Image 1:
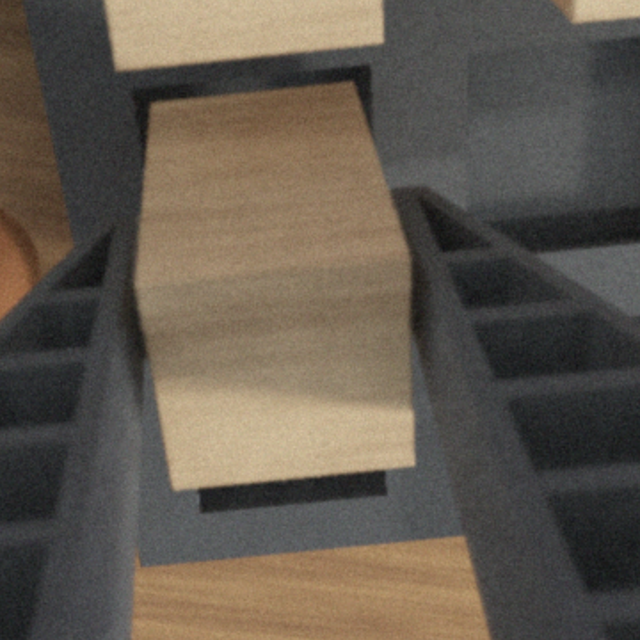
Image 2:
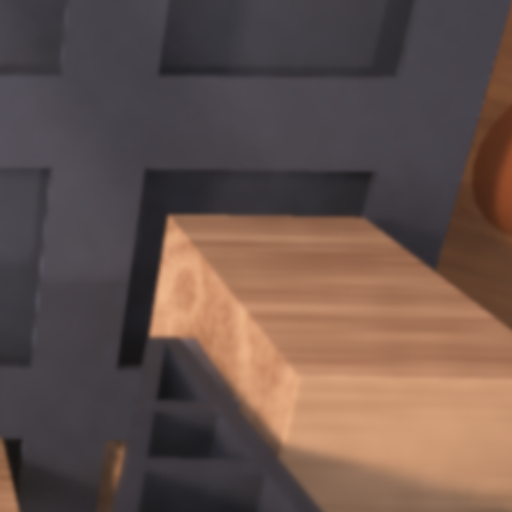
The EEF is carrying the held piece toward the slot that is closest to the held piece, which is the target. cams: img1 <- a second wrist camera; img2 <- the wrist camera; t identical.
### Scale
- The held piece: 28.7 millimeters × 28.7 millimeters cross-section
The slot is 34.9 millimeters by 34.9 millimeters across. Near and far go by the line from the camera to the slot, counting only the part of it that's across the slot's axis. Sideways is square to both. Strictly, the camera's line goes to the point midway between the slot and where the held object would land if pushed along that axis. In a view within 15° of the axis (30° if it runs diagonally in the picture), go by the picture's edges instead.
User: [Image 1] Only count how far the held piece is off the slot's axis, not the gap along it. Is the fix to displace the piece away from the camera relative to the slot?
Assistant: Yes
